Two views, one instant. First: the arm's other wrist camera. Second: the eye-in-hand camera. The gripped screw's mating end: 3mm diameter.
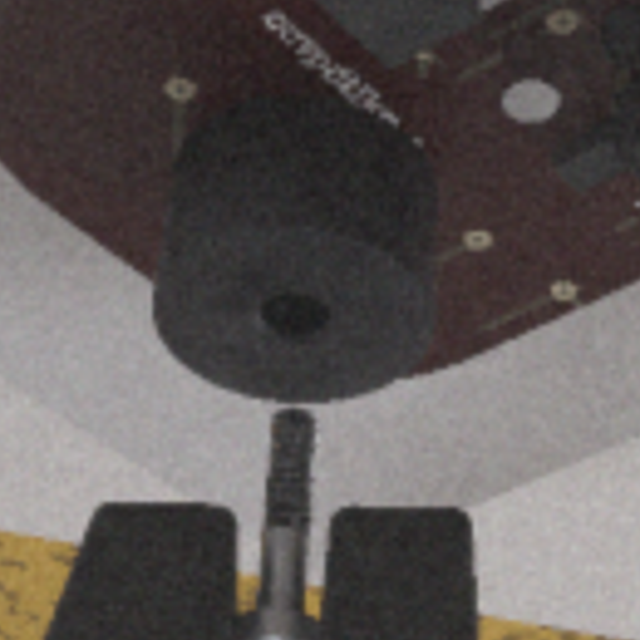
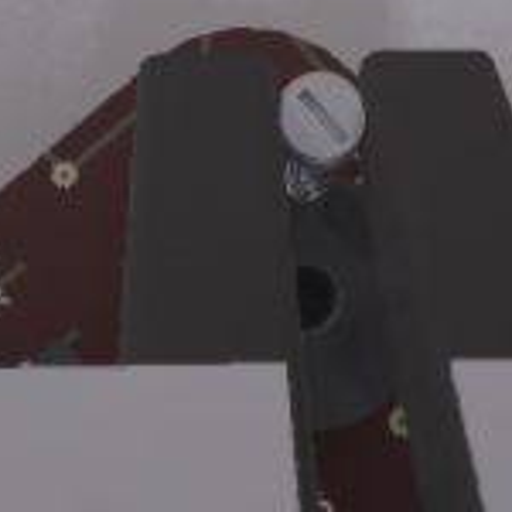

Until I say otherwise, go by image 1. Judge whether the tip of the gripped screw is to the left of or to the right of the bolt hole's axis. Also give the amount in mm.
Right, 1 mm
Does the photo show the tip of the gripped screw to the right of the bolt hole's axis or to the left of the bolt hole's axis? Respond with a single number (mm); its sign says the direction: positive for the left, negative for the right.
-1
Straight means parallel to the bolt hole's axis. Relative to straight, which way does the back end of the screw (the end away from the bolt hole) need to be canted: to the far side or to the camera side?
Camera side
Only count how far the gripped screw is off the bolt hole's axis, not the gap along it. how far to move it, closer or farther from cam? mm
closer, 8 mm
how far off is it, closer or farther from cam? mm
farther, 8 mm
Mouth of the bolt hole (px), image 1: (294, 320)
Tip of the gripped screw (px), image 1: (295, 417)
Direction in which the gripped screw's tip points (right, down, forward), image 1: [0.00, -0.86, 0.51]
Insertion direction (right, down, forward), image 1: [-0.03, -0.76, 0.65]
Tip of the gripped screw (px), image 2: (305, 179)
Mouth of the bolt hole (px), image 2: (307, 297)
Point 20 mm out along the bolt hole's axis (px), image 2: (328, 292)
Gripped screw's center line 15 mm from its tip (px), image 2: (321, 119)
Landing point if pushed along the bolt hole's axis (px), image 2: (303, 181)
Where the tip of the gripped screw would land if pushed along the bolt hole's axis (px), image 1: (297, 396)
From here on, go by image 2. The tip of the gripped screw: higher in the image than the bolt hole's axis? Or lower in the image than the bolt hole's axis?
Higher
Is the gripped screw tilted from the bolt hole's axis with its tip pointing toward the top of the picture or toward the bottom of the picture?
Down
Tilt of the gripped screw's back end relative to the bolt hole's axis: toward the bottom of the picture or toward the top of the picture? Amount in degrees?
Up, 9.4°
